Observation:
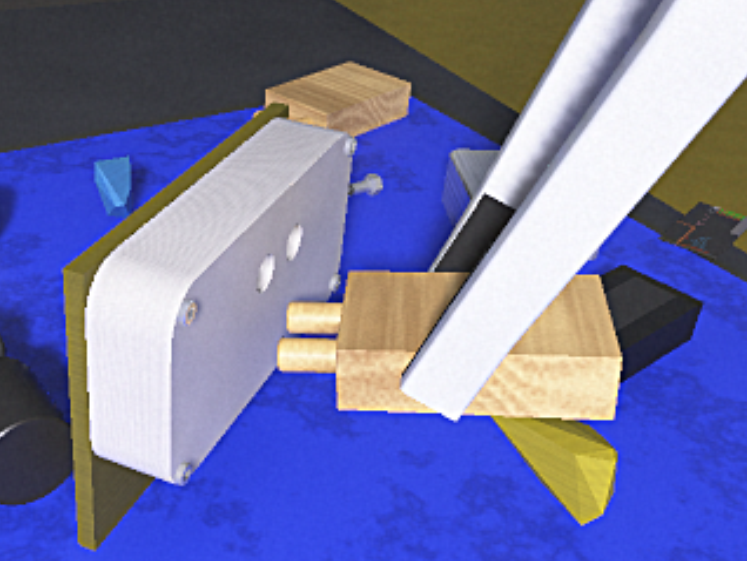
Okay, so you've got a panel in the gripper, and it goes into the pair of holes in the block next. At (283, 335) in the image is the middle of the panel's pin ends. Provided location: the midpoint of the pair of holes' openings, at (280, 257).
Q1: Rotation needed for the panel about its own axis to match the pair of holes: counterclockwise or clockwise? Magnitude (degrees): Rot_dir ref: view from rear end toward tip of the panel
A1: counterclockwise, 1°
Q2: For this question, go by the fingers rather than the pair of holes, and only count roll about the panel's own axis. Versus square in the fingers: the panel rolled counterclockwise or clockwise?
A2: counterclockwise
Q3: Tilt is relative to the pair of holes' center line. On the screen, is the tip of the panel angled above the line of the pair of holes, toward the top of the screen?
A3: No
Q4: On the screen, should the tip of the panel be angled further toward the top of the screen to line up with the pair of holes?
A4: Yes
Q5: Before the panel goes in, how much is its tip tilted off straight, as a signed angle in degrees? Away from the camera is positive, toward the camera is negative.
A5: -10°
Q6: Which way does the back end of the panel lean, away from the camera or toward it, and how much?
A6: Away from the camera, 10 degrees.
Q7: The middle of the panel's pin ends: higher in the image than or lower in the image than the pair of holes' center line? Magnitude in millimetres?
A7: lower, 18 mm
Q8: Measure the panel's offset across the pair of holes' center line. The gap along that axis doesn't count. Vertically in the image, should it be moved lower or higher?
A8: Higher
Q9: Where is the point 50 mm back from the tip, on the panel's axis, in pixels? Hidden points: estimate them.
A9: (493, 340)
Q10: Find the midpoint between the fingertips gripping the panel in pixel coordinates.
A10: (429, 356)
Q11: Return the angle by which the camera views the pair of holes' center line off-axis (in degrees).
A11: 72°
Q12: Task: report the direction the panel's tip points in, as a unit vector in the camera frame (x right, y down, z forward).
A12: [-0.98, -0.02, 0.20]
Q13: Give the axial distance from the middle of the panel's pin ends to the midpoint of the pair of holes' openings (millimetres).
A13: 7 mm
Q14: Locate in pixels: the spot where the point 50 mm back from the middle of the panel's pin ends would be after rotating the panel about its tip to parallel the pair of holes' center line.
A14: (483, 395)
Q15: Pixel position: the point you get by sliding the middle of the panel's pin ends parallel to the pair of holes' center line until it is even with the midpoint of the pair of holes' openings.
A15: (257, 327)
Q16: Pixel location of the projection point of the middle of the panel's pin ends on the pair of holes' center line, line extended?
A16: (307, 264)
